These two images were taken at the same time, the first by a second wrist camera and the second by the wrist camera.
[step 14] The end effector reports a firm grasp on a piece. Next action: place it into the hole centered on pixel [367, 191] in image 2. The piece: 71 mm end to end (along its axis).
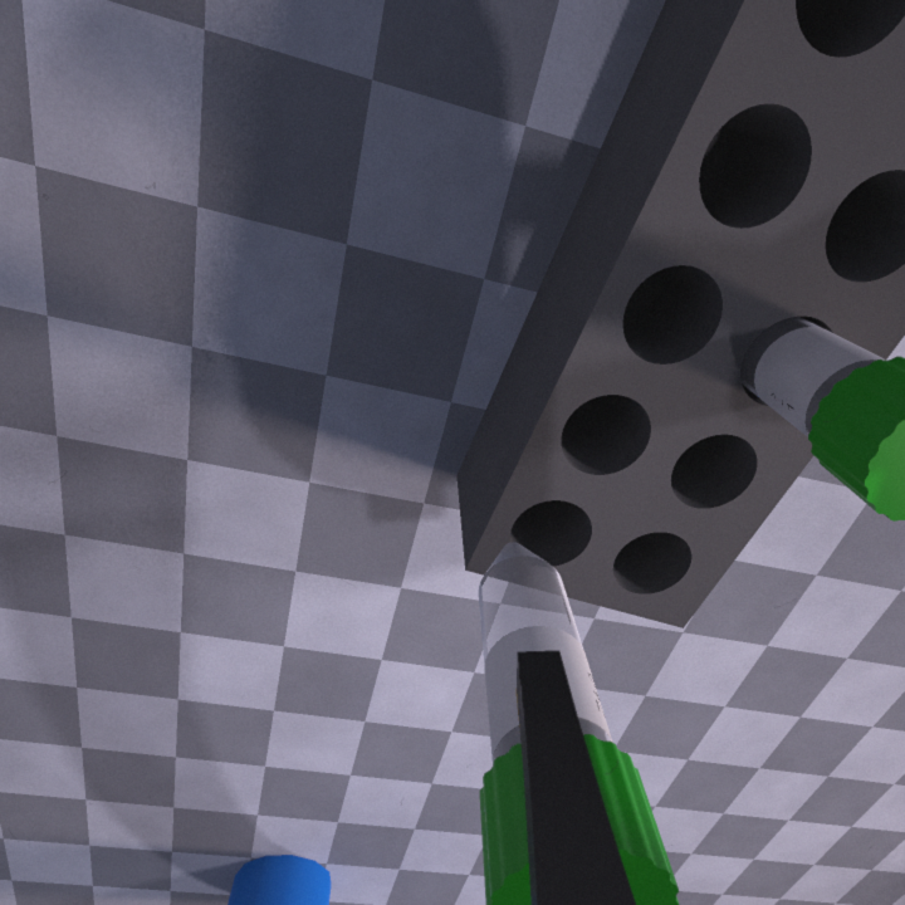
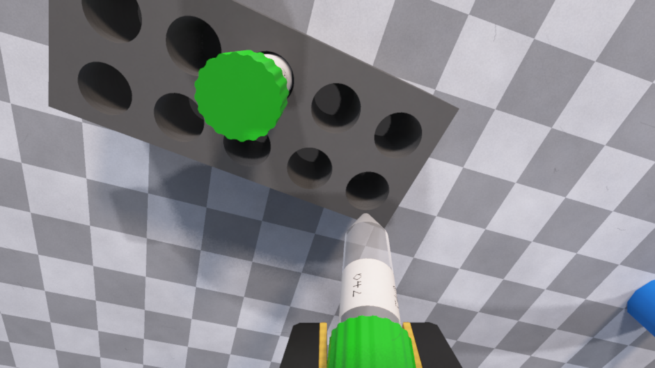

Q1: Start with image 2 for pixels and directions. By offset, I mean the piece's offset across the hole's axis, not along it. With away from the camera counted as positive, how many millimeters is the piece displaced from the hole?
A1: 9.1 mm
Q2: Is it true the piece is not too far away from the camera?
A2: No
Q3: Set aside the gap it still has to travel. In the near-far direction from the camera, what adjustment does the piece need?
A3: Move it nearer the camera.
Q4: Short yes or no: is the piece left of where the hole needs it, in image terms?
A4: Yes
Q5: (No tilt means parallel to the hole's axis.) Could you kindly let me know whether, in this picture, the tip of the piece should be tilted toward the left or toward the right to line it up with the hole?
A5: The tip should be tilted toward the left.
